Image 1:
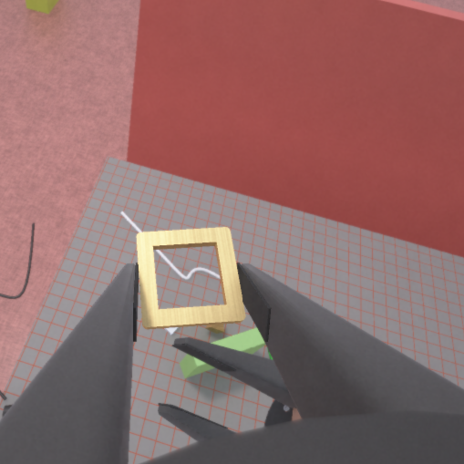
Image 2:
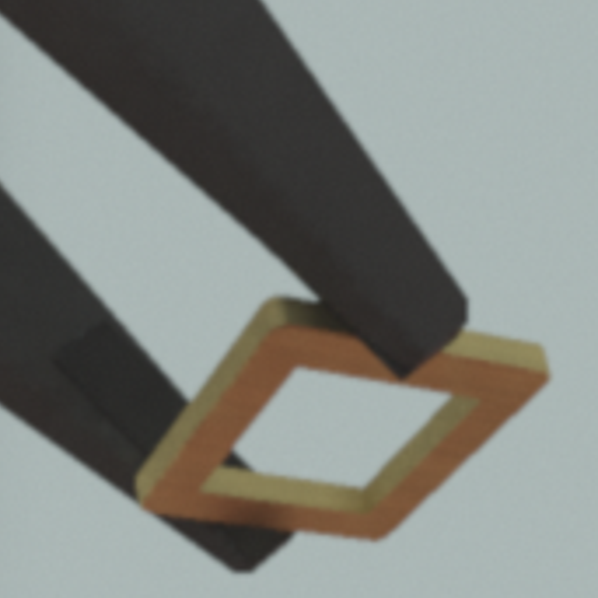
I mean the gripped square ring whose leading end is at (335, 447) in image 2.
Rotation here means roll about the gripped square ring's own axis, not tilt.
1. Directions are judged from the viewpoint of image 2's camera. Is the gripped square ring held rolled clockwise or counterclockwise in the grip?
clockwise
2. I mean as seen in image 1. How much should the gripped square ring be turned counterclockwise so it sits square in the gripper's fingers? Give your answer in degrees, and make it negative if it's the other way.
-4.0
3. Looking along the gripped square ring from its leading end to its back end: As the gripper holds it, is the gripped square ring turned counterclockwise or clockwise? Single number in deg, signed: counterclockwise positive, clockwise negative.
-4.0
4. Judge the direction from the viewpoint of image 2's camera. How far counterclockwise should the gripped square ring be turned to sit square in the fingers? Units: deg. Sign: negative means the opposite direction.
4.0
